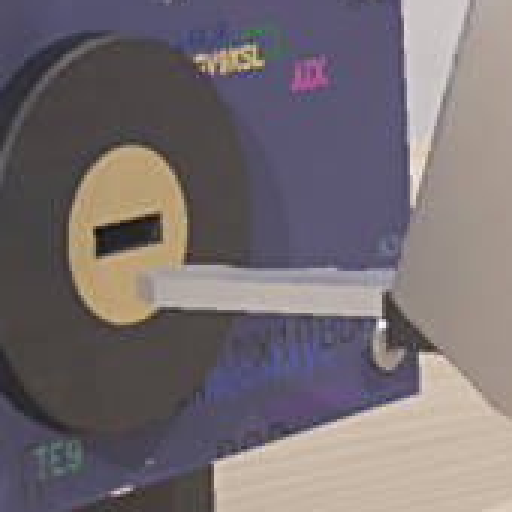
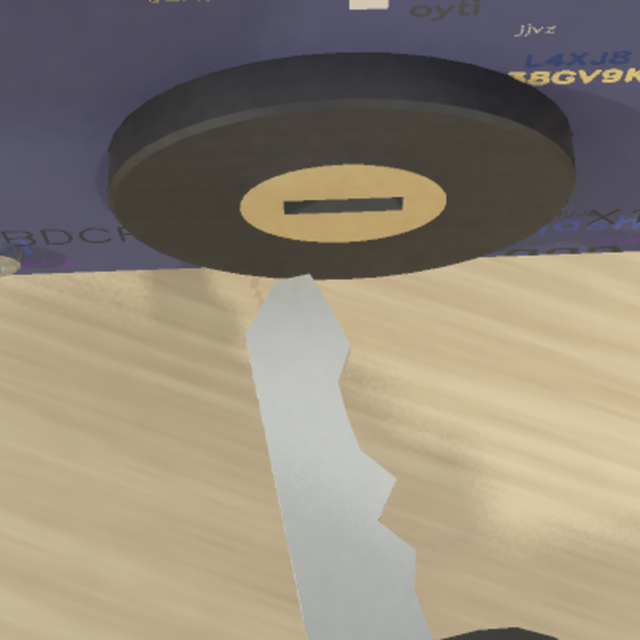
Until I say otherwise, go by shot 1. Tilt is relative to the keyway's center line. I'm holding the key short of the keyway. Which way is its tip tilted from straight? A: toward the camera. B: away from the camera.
A

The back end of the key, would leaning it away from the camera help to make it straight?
No

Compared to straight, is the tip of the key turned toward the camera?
Yes

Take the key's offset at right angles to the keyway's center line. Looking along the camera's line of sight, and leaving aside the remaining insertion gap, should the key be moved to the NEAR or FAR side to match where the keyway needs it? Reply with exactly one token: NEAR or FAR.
FAR

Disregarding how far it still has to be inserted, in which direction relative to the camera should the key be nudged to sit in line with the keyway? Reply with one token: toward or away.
away

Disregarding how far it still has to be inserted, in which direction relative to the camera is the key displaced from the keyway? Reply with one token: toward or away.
toward

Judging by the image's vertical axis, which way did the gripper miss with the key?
Down

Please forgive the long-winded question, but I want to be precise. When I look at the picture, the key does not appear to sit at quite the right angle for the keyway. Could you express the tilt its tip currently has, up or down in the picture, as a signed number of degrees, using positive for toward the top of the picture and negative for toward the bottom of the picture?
-2°

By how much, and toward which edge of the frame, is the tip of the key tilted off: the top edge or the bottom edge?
2° toward the bottom edge
